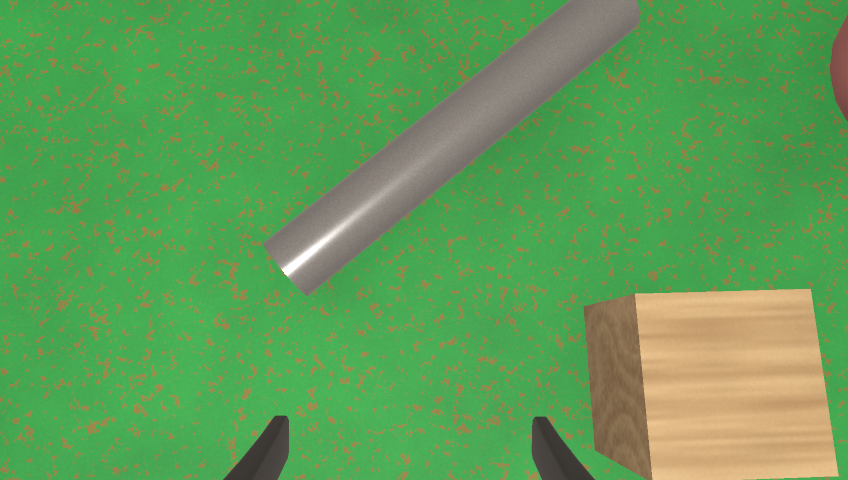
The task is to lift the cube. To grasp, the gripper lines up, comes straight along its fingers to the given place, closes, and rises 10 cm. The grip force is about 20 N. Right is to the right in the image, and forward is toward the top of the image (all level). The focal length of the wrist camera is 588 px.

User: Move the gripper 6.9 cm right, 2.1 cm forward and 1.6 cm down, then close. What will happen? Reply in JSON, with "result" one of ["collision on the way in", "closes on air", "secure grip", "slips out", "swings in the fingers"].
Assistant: {"result": "collision on the way in"}

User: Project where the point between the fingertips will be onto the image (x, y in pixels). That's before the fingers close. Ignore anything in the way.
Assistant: (636, 356)

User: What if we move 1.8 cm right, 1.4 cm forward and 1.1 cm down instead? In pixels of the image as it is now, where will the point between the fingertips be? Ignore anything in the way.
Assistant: (472, 381)
